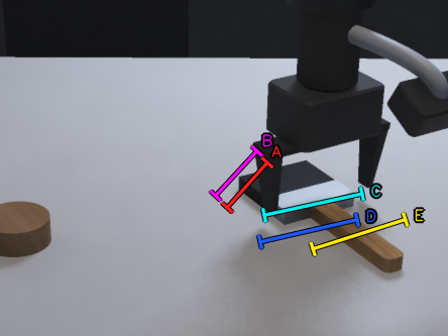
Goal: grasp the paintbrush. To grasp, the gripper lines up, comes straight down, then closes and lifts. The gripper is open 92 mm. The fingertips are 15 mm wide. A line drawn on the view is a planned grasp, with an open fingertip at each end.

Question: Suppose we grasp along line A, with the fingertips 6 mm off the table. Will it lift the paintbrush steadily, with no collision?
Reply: No.
